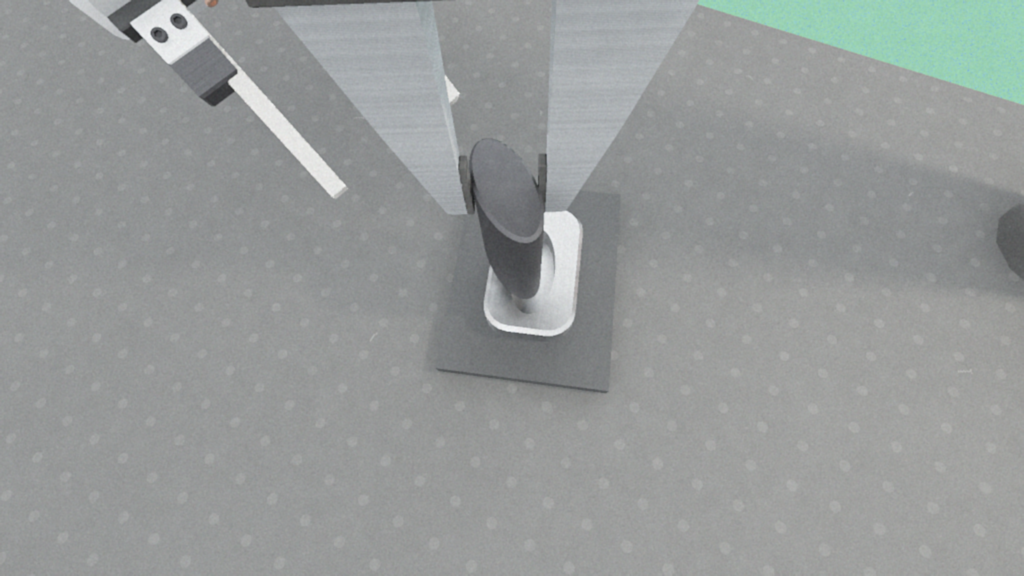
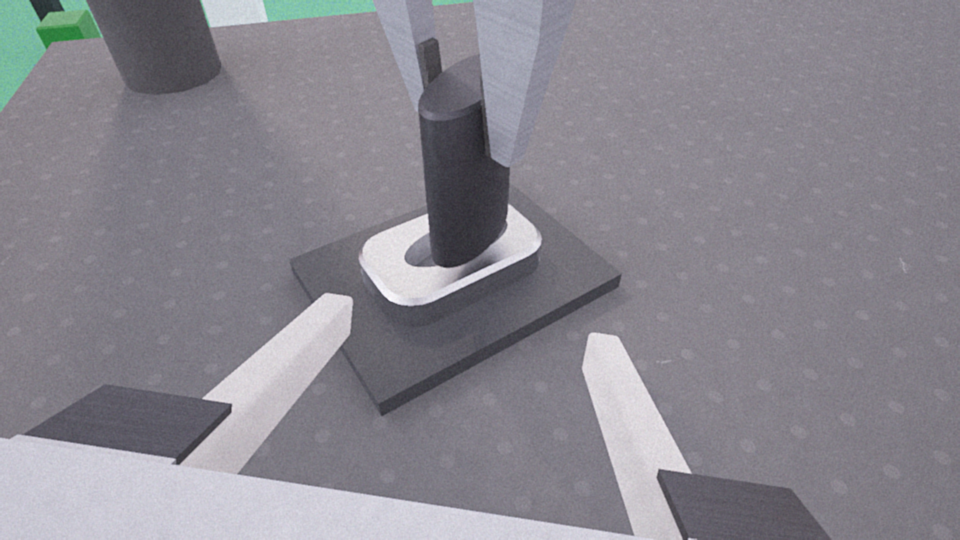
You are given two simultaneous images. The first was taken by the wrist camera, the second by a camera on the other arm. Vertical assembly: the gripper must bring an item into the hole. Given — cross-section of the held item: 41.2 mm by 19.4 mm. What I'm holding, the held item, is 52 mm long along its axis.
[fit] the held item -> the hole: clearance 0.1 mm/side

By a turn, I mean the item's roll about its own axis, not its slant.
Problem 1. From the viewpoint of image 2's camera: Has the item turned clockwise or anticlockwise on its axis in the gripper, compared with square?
anticlockwise
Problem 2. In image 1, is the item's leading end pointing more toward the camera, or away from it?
away
